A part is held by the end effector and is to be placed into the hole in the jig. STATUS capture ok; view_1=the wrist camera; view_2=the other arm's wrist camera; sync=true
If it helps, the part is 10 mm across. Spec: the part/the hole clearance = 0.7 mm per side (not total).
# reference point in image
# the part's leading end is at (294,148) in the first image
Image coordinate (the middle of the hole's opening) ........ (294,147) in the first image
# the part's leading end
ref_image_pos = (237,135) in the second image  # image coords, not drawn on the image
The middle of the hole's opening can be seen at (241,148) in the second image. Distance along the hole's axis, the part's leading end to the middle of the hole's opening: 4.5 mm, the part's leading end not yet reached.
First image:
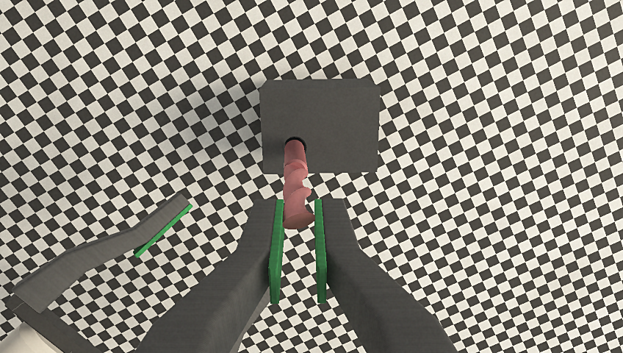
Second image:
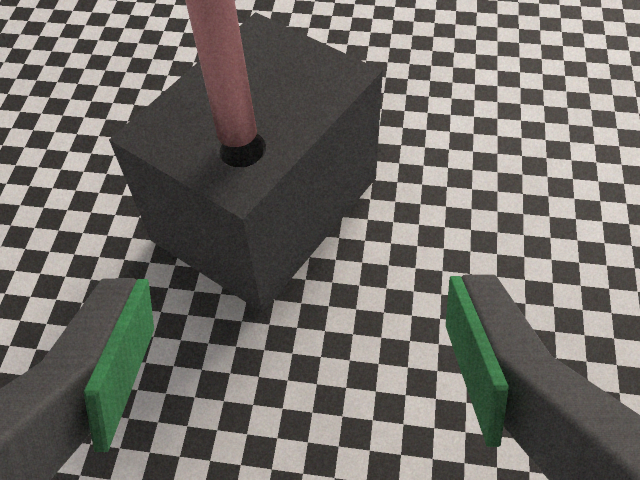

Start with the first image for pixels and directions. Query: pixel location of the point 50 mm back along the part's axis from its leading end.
(296,173)

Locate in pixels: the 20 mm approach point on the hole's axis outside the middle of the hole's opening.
(293,158)

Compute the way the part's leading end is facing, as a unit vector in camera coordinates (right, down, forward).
[-0.05, -0.27, 0.96]

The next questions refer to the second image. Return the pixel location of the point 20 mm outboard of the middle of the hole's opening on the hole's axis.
(230,91)

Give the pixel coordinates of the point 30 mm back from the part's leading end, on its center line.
(217,36)

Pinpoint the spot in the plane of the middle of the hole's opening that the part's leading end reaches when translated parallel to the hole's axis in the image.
(239,147)

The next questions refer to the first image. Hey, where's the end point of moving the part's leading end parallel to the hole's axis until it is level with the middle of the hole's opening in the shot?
(294,146)

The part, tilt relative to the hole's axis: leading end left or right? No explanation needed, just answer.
left

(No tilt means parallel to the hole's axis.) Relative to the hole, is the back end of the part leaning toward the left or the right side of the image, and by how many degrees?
Toward the right side, 2 degrees

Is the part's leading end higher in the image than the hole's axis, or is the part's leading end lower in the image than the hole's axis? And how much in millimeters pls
higher, 0.5 mm

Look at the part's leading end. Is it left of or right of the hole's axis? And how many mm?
right, 0.1 mm

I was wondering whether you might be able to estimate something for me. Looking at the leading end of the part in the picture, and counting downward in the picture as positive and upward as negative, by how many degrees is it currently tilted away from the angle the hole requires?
+3°

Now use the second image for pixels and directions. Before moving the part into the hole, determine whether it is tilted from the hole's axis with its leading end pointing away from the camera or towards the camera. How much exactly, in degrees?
towards, 3°

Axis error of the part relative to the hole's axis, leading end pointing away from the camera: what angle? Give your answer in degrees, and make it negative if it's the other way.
-3
